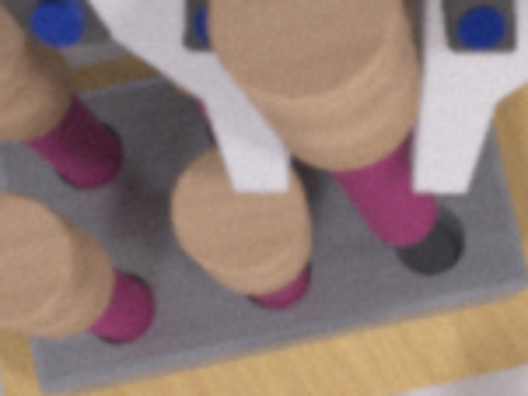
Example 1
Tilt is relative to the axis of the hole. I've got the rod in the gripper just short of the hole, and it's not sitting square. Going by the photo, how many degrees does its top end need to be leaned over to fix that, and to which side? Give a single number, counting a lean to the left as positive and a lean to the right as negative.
-10°
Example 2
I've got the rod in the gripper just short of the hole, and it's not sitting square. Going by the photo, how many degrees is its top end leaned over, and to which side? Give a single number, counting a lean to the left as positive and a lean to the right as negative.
10°
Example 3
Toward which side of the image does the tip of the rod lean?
Right
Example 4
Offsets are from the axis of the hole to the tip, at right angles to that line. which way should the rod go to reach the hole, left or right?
right
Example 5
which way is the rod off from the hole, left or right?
left
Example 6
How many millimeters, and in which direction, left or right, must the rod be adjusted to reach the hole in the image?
6.2 mm, right
